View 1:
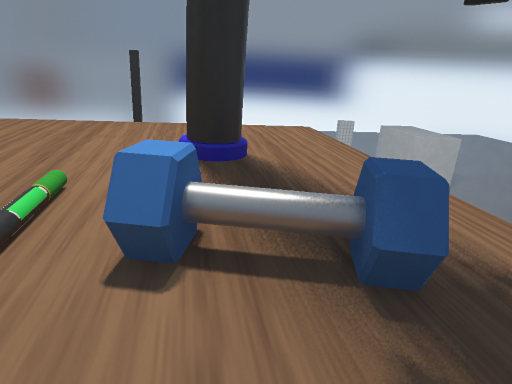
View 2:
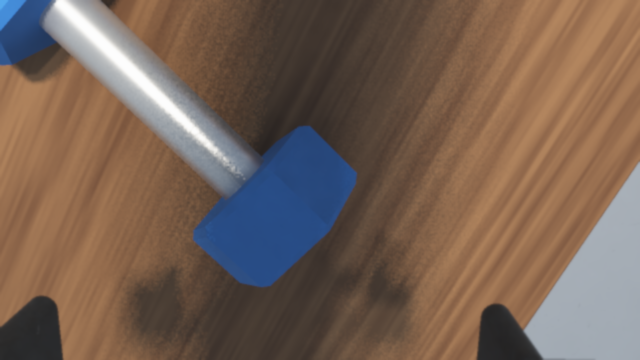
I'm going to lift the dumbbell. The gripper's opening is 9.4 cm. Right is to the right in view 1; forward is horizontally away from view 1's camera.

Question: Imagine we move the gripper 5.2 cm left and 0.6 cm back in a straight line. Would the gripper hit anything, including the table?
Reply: No.
